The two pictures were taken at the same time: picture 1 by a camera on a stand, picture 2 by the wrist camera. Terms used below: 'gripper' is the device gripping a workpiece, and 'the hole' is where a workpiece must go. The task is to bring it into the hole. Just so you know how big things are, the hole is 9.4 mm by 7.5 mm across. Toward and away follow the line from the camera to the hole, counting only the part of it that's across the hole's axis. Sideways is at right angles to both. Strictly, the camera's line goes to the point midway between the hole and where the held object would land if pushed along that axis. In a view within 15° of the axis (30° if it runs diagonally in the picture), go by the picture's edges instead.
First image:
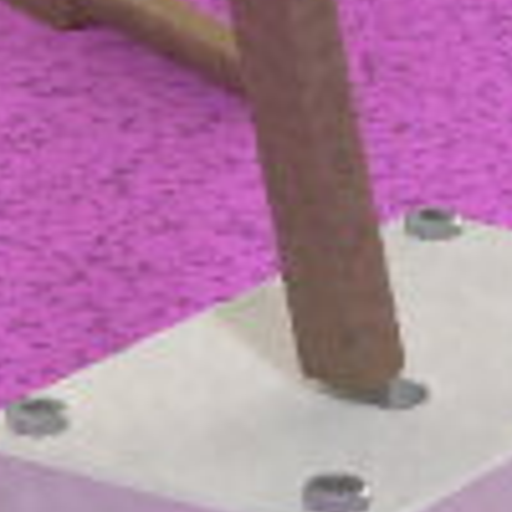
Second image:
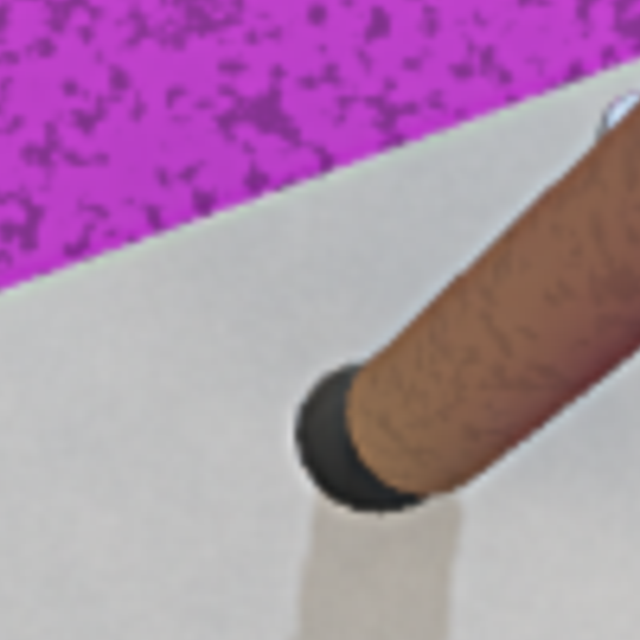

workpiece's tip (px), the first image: x=353, y=375
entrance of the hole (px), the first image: x=374, y=392
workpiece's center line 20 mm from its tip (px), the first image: x=312, y=162
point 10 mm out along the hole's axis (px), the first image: x=376, y=282
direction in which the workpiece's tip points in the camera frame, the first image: [0.18, 0.94, 0.29]
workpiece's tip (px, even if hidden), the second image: x=420, y=421
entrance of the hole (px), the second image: x=376, y=436
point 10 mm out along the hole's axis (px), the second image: x=400, y=372
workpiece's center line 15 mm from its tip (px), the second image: x=518, y=337
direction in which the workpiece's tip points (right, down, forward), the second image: [-0.33, 0.44, 0.83]
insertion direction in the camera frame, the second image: [-0.14, 0.51, 0.85]
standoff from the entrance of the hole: 2 mm
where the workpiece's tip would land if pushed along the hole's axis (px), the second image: x=415, y=434
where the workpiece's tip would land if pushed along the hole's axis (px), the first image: x=353, y=397

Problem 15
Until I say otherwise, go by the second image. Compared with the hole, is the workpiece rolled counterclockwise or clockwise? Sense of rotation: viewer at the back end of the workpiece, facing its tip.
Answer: clockwise

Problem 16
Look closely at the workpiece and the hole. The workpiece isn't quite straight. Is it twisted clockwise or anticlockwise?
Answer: clockwise

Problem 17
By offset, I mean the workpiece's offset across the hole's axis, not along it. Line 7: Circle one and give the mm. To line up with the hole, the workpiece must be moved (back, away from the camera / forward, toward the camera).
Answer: Forward, toward the camera, 1 mm

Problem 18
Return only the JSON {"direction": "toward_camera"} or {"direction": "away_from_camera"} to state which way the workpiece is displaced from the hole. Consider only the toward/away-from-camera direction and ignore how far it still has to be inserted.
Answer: {"direction": "away_from_camera"}

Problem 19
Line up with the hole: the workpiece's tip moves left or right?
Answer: left

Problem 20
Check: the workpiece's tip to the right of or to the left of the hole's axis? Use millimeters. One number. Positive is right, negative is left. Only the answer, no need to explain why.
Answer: 2

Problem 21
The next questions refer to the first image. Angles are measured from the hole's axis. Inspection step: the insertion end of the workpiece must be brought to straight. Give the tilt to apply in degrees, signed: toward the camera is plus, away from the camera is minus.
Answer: 4.2°

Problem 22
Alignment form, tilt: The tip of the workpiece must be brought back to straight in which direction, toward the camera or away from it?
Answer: The tip must be brought back 4.2° toward the camera.
